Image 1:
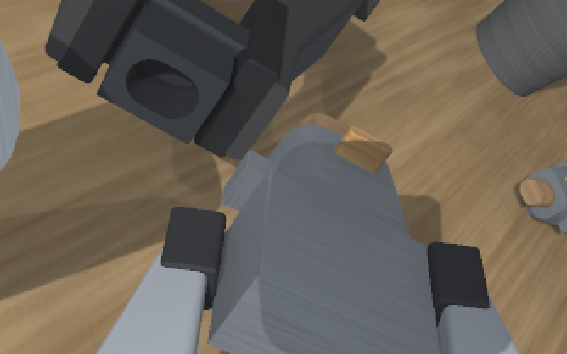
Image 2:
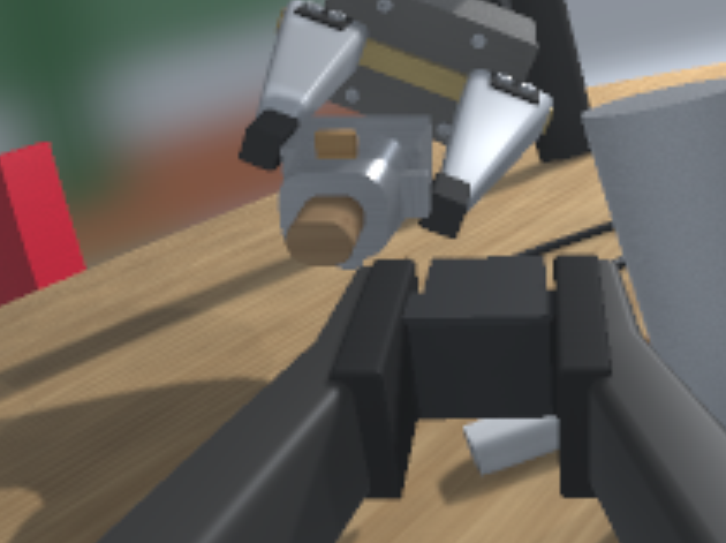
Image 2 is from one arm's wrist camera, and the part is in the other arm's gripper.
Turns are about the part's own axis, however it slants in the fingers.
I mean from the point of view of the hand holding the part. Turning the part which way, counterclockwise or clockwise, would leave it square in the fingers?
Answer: Counterclockwise

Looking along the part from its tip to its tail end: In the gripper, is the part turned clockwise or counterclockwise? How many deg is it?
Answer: Counterclockwise, 21.5 deg

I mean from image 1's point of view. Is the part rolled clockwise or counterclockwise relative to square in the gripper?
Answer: Clockwise

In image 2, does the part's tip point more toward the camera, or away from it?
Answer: Toward

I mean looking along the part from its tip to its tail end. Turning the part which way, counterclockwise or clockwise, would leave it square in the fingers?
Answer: Clockwise
